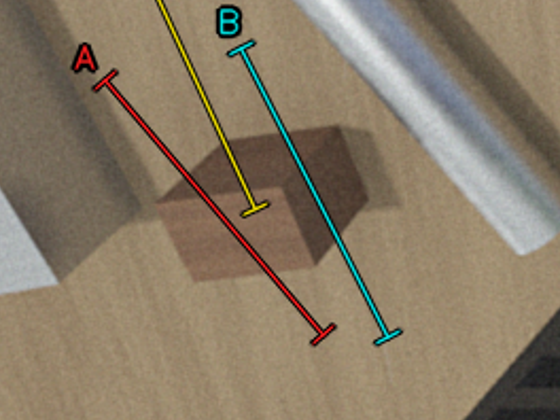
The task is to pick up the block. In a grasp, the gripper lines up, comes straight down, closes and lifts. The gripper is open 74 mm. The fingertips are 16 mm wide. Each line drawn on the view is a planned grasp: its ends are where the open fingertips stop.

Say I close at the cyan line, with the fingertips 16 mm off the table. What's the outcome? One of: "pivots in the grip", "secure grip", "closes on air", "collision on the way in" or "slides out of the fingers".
secure grip
